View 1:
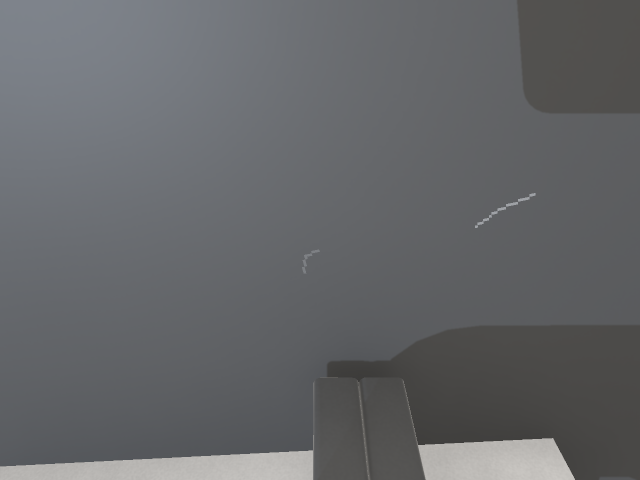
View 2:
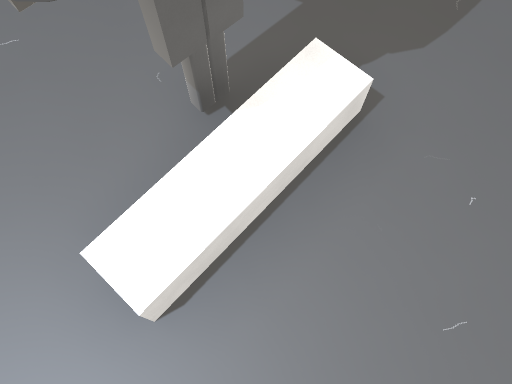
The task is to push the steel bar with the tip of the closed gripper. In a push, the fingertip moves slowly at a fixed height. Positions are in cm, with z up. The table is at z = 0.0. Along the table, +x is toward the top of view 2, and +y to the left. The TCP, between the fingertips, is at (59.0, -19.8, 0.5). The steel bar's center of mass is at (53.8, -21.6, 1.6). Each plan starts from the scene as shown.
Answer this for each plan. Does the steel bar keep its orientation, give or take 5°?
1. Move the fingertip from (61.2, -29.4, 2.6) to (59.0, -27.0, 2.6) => Yes.
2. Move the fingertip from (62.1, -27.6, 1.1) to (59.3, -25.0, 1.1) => Yes.
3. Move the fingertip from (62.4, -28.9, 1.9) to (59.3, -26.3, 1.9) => Yes.
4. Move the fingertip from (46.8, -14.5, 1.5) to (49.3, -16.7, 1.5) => Yes.
